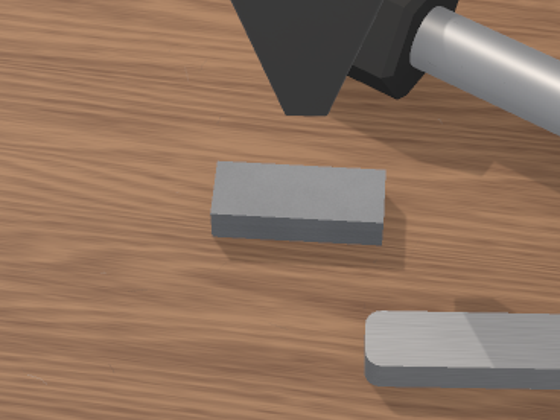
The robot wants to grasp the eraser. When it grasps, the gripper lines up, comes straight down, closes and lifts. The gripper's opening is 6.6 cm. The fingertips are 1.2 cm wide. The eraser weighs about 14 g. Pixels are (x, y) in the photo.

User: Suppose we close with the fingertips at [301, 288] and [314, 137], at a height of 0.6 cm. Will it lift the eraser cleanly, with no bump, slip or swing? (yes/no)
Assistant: yes
